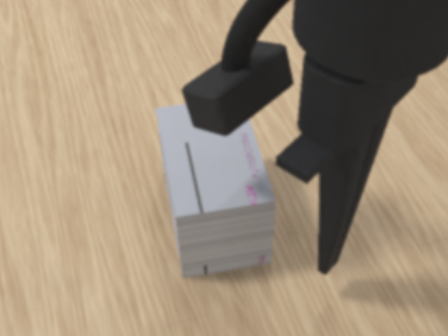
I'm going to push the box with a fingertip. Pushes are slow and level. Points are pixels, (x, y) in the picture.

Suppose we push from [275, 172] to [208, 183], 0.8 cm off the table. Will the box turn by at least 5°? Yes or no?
Yes
